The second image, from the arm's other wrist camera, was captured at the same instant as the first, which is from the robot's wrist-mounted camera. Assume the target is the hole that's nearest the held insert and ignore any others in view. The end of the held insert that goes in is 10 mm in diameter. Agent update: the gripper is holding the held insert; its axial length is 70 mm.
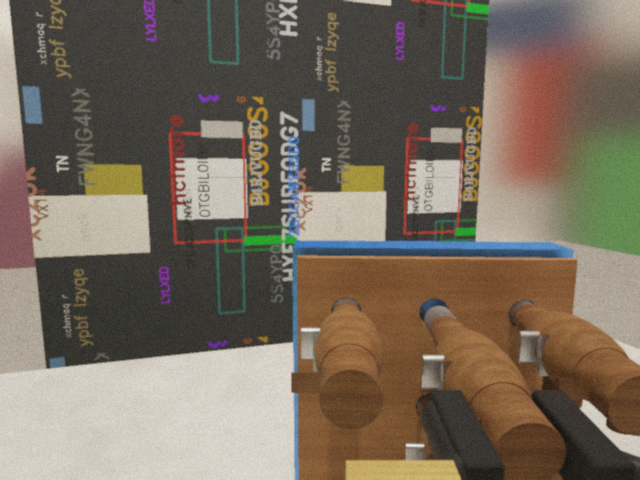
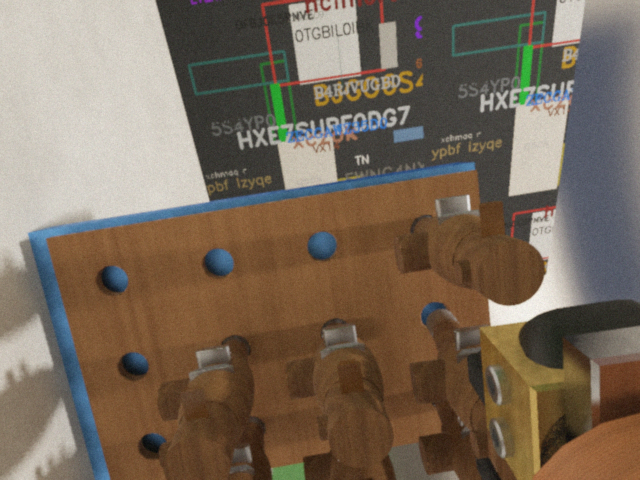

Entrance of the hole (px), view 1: [434, 313]
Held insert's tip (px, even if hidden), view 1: [437, 317]
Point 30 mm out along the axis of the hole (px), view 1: [456, 345]
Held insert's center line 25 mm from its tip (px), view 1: [458, 350]
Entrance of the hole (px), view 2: [435, 316]
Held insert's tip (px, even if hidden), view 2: [439, 320]
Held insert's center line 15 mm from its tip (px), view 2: [451, 338]
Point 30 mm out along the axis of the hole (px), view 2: [467, 350]
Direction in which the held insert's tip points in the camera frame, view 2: [0.00, -0.22, 0.98]
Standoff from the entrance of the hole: 4 mm
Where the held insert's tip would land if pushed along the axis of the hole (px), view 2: [435, 316]
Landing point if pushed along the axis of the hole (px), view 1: [434, 313]

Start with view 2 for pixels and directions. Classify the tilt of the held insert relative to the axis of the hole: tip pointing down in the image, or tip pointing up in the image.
Up

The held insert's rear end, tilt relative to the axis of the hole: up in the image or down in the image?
Down

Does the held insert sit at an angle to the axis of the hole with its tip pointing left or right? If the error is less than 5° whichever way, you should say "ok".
ok

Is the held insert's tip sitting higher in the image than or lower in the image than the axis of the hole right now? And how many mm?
0 mm

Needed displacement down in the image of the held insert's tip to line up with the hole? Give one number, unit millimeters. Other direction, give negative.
0
